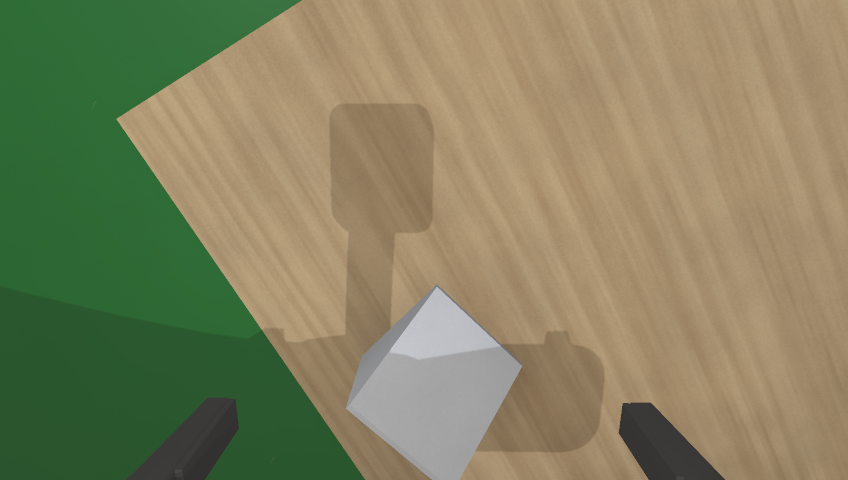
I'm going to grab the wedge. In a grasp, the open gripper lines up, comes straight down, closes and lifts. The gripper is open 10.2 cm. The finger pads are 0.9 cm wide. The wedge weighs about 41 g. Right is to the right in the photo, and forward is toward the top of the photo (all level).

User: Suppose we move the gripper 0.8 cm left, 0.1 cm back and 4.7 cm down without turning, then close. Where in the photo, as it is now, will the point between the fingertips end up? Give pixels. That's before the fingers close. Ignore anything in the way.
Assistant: (407, 335)

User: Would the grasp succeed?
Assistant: No

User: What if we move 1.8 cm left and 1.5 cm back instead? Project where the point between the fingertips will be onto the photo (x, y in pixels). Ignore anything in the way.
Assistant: (361, 461)

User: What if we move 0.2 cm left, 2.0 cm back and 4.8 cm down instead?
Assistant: (422, 379)

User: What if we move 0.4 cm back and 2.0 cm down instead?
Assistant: (428, 385)

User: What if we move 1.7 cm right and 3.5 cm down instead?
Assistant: (477, 351)
